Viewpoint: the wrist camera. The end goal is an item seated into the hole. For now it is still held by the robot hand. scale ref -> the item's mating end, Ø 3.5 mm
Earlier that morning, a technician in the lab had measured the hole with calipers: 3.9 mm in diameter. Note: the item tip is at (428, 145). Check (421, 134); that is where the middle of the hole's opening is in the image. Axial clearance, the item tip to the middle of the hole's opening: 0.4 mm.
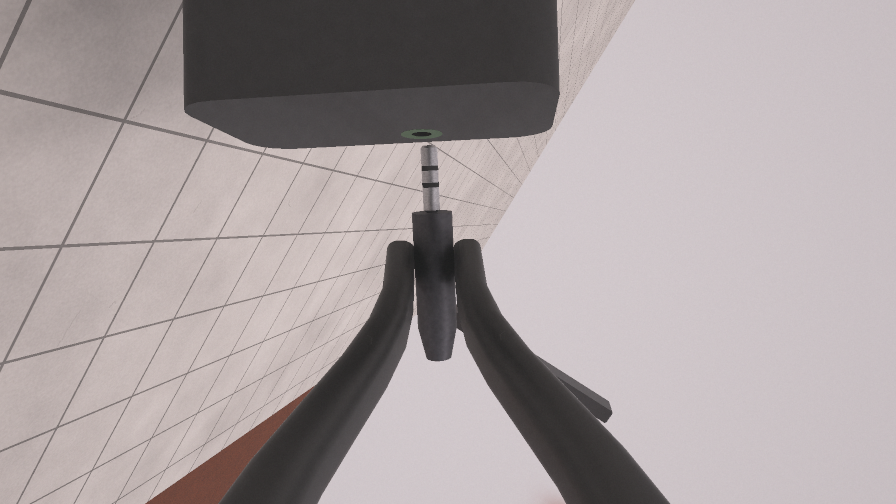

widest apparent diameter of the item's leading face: 12 px
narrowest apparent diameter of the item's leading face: 0 px
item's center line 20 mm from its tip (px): (433, 240)
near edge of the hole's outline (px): (421, 131)
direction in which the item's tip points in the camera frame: [-0.04, -0.98, -0.17]
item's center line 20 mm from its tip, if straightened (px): (431, 241)
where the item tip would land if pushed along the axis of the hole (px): (428, 143)
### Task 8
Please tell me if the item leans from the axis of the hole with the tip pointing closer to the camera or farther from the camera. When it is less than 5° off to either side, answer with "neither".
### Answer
closer
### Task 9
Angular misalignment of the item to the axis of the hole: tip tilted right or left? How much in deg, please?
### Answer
1° left
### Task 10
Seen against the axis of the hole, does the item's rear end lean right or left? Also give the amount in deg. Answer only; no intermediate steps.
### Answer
1° right
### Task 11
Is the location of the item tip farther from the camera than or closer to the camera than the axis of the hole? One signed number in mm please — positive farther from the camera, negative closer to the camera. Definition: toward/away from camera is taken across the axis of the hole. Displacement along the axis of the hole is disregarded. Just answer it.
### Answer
8
